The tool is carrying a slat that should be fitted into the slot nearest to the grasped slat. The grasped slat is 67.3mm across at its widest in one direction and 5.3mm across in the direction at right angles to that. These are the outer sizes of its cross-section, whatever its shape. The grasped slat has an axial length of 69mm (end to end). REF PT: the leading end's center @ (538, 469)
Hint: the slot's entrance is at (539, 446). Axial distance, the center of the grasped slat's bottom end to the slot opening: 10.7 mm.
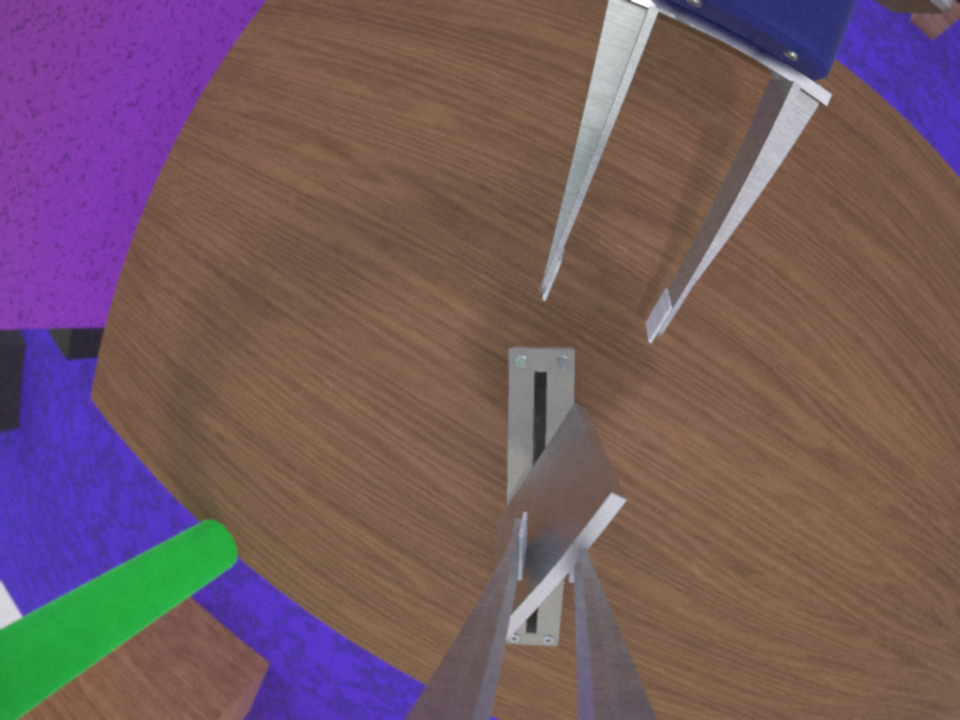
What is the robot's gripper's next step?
Swing the slat's rear end 7° to the left and 11° nearer to the camera, pivoting on its leading end. Roll it 29° anticlockwise, as seen from its rear end. Shift the slat 1 mm to the left and 7 mm nearer to the camera. Then slide it straight in.
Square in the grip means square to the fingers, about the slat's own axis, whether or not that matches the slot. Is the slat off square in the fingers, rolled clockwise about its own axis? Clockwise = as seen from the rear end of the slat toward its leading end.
Yes
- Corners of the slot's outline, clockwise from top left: (534, 371), (546, 371), (542, 515), (530, 515)
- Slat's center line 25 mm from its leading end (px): (542, 501)
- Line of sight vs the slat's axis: 29°
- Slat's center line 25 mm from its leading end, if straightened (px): (535, 489)
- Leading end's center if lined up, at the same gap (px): (538, 453)
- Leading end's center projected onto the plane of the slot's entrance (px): (539, 462)
